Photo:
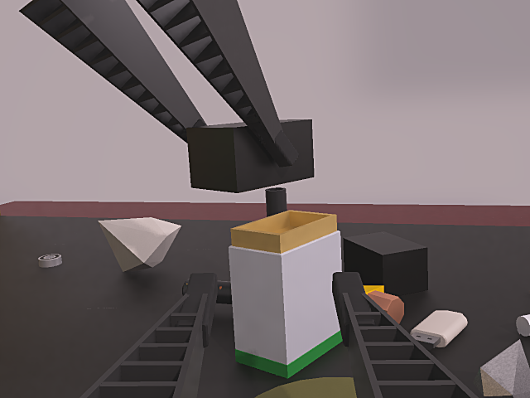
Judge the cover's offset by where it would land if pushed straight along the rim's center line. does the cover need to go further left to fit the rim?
no
